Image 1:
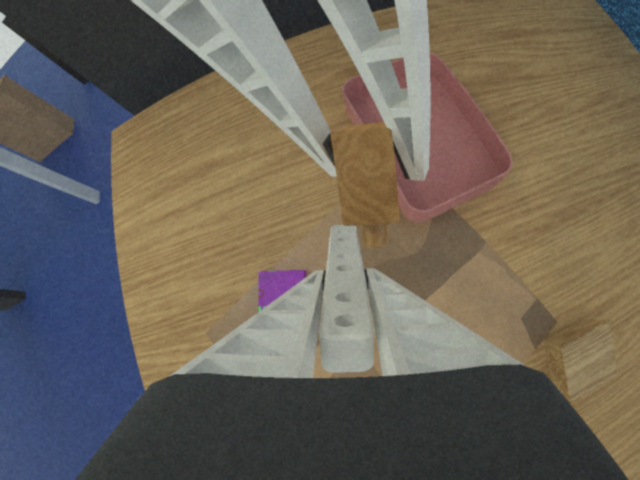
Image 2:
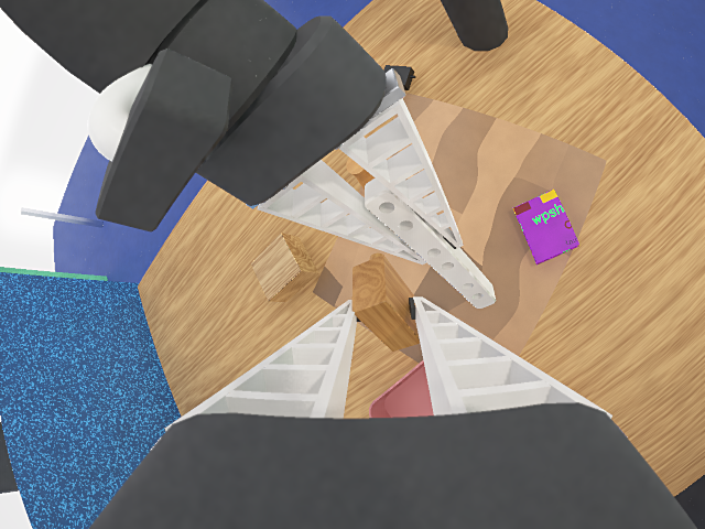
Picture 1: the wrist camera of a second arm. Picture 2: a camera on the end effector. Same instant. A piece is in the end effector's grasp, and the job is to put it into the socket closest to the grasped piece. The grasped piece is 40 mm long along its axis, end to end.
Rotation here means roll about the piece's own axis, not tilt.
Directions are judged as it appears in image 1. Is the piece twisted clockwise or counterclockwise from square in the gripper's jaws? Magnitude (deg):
26° counterclockwise
